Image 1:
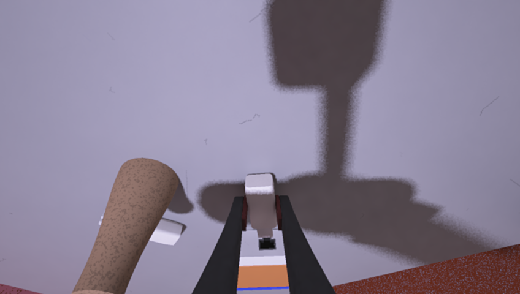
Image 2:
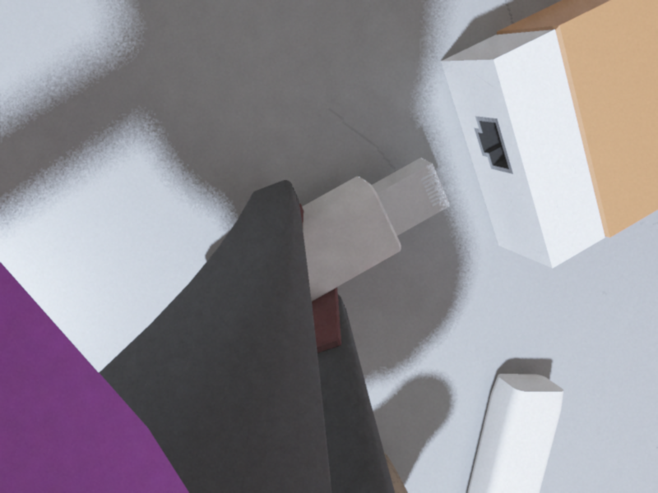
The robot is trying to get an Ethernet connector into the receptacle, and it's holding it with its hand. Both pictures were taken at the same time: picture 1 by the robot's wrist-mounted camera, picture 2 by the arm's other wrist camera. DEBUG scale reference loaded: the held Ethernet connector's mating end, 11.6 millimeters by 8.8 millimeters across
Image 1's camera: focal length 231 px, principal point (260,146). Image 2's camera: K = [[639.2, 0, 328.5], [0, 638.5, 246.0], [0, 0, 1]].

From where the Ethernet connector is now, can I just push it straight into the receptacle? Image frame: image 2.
No. Swing the Ethernet connector's rear end 7 deg to the near side, pivoting on its tip. Shift the Ethernet connector 1.2 mm toward the top of the picture. Then guide it straight in.
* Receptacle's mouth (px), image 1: (267,244)
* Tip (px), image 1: (265,233)
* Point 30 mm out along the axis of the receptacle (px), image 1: (267,225)
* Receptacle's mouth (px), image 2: (494,144)
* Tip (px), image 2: (435,181)
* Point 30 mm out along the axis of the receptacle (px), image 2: (387,200)
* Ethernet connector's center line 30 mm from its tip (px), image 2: (324,243)
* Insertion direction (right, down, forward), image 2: [0.87, -0.46, 0.20]
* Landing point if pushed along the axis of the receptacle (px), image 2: (495,149)
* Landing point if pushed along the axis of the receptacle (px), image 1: (265,244)
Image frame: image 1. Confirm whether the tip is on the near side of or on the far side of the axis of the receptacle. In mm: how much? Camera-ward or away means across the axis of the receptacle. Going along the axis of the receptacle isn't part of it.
Near side, 0.1 mm
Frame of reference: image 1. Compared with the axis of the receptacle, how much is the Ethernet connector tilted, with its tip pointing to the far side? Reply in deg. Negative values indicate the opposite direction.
-6
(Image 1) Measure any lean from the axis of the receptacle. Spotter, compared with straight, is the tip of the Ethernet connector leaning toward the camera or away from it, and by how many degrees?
Toward the camera, 6°
